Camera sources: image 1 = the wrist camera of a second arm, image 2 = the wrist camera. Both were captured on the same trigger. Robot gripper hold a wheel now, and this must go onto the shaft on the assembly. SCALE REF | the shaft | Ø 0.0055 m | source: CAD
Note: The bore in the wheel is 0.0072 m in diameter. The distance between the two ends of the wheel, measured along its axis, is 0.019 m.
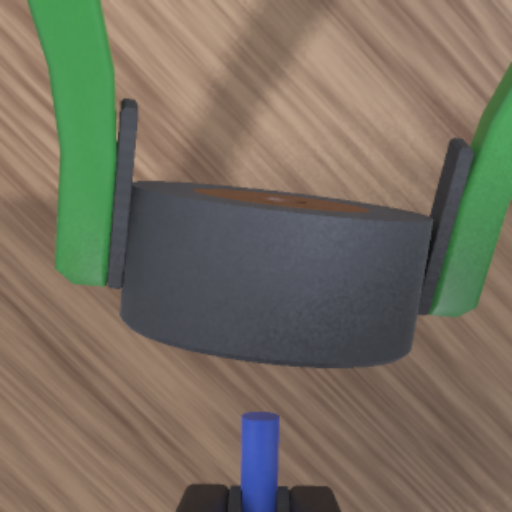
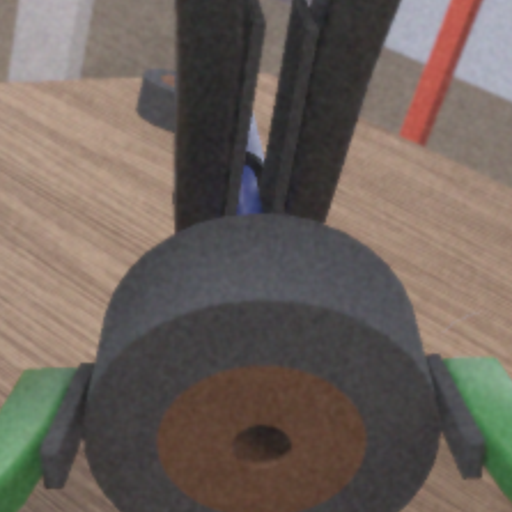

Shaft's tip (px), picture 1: (260, 416)
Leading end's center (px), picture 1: (265, 333)
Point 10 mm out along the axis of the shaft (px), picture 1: (261, 348)
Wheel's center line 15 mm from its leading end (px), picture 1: (277, 228)
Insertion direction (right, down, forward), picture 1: [-0.01, 0.95, 0.30]
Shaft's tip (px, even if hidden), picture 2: (257, 277)
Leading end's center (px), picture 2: (259, 350)
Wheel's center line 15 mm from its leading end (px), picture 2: (261, 425)
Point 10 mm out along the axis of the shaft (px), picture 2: (265, 320)
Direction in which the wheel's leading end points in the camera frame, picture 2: [-0.01, -0.65, 0.76]
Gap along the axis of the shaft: 11.5 mm
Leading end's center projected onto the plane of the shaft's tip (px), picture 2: (250, 300)
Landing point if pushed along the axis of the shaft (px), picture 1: (263, 409)

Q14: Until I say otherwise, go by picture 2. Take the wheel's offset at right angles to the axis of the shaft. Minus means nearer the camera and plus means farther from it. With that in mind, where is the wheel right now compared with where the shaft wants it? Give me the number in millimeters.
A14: +3.6 mm

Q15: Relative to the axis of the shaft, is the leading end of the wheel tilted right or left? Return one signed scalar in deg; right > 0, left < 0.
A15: +5.2

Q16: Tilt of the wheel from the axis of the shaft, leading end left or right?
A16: Right

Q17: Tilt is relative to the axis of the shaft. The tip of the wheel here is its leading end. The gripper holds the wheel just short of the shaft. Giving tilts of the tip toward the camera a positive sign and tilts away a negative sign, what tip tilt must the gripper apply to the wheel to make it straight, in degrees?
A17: +2.5°

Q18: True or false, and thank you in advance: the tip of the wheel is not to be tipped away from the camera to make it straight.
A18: True

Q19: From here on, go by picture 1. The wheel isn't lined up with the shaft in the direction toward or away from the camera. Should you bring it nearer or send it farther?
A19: Nearer

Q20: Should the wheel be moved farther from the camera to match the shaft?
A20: No
